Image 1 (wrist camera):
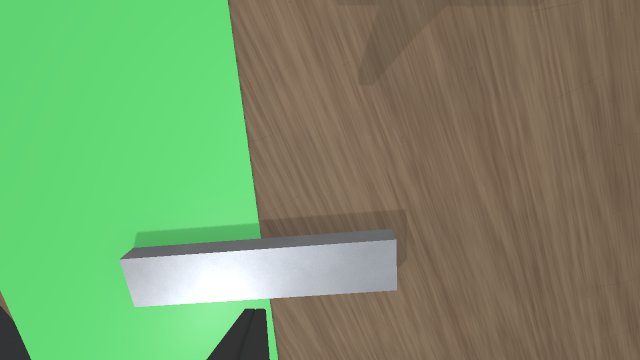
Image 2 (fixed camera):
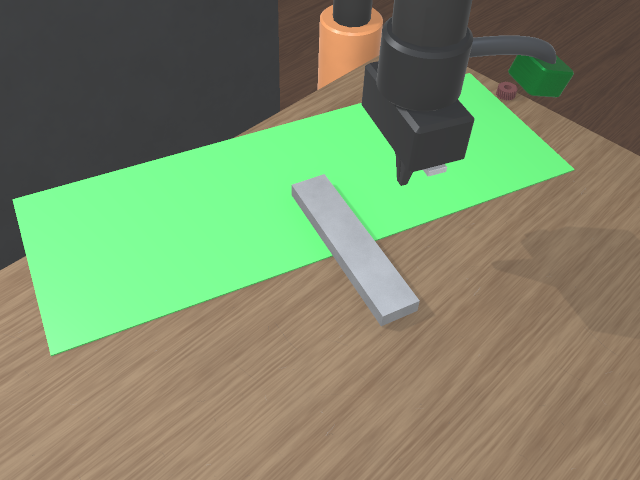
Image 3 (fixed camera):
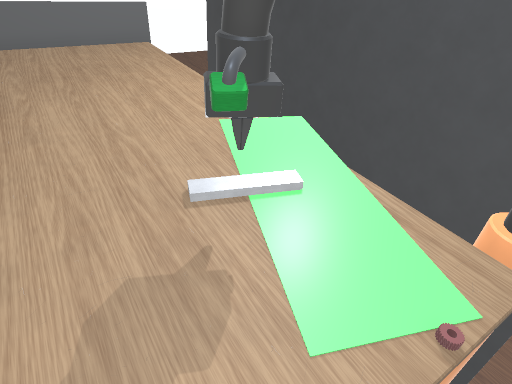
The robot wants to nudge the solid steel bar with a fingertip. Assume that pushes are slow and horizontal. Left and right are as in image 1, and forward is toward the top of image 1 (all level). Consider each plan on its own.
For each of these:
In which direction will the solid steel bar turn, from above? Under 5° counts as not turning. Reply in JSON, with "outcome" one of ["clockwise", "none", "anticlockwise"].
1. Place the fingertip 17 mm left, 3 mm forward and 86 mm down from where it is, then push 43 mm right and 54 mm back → {"outcome": "clockwise"}
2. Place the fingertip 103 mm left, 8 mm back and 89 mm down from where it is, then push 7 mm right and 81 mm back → {"outcome": "anticlockwise"}
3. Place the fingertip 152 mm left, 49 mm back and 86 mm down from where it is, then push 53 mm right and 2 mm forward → {"outcome": "none"}
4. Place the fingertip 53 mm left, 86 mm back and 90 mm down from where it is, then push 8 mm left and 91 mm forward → {"outcome": "clockwise"}
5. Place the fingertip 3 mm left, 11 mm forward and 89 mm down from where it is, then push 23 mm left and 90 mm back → {"outcome": "clockwise"}
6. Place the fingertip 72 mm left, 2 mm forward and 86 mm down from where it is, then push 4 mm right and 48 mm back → {"outcome": "anticlockwise"}
